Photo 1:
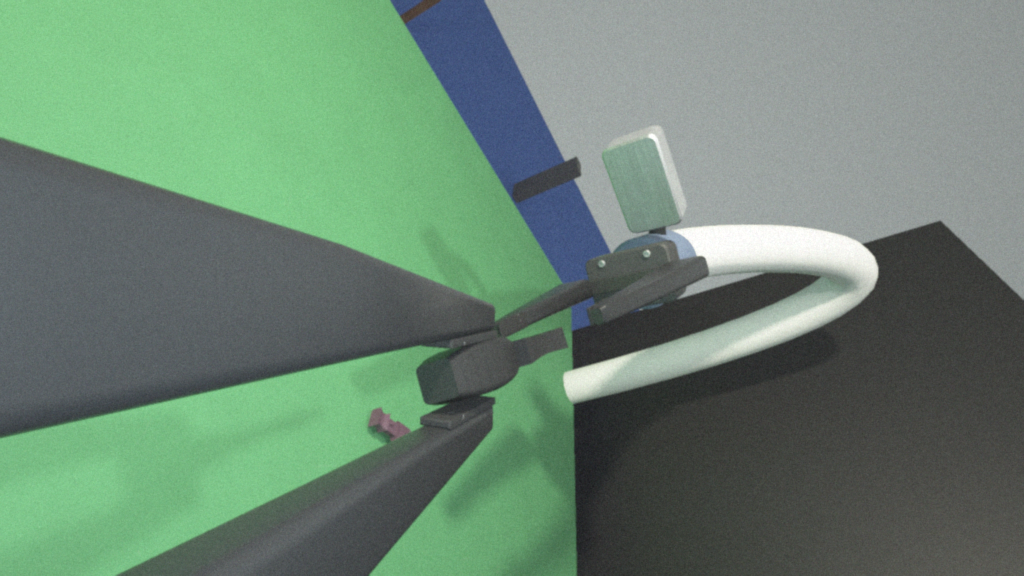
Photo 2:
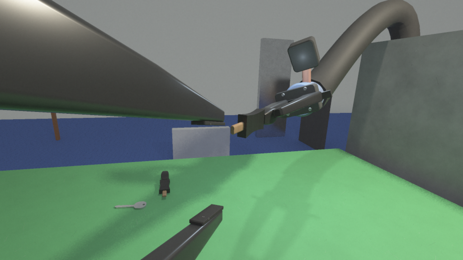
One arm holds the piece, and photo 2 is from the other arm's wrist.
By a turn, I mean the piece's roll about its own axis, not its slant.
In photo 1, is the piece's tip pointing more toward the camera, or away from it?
away
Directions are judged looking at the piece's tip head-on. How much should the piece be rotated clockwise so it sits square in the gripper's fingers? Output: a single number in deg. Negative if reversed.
-19
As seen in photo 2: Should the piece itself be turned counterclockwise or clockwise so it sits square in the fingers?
counterclockwise
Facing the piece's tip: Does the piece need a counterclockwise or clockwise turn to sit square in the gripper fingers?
counterclockwise
